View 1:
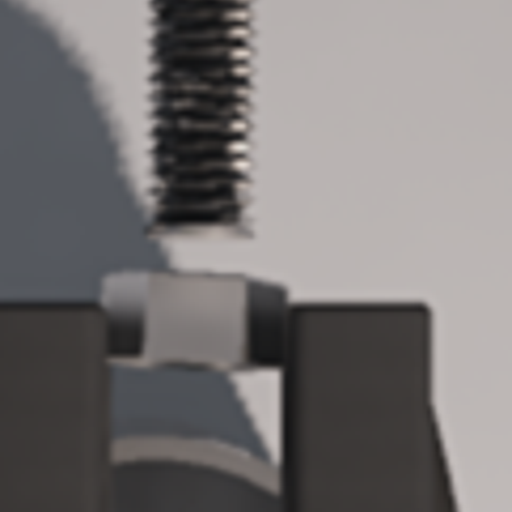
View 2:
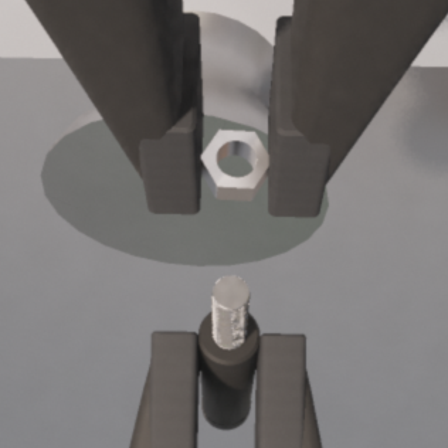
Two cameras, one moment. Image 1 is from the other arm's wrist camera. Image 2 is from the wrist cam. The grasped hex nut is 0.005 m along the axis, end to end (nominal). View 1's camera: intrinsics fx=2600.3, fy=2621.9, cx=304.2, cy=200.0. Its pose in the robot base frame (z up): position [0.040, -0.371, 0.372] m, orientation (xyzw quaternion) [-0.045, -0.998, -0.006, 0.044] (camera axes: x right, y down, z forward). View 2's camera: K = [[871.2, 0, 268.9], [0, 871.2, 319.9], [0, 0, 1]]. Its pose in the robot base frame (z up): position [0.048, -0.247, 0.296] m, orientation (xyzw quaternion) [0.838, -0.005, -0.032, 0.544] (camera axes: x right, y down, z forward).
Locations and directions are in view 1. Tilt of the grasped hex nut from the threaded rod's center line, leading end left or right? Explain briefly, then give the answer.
Leading end at [197, 278]
10 mm back along its center line: [187, 449]
If it were straight, that would be at [195, 449]
The difference has a component of 7.9 px left
At about 17.01 px/mm, that's 7.9 / 17.01 = 0.5 mm
Its tail end leans asin(0.5 / 10) = 3° that way, so its leading end points right
Answer: Right
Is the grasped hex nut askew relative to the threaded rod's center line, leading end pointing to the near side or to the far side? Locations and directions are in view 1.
Far side
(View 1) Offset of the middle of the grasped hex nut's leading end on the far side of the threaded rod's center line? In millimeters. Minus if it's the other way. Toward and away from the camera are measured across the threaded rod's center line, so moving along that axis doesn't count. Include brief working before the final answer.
View 1: leading end at [197, 278], threaded rod at [199, 238]
View 2: leading end at [234, 173], threaded rod at [231, 292]
Let g be the gap along the axis, d the offset away from view 1's camera, and s the offset to the right in view 1
s ≈ -0.1 mm
In view 1 it looks 2.4 mm out along the axis: 1.0 g + 0.05 d = 2.4
In view 2 it looks 19.1 mm out along the axis: 0.37 g + 0.93 d - 0.02 s = 19.1
Solving: g = 1.4 mm, d = 20.0 mm
Answer: 20.0
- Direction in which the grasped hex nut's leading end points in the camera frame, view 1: [0.05, -0.99, 0.13]
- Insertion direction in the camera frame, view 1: [0.01, -1.00, 0.07]
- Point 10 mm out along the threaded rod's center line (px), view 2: [232, 266]
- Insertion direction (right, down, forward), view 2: [-0.06, 0.34, 0.94]
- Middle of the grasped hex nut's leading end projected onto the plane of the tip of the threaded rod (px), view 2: [234, 177]
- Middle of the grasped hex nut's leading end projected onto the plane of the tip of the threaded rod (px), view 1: [198, 255]
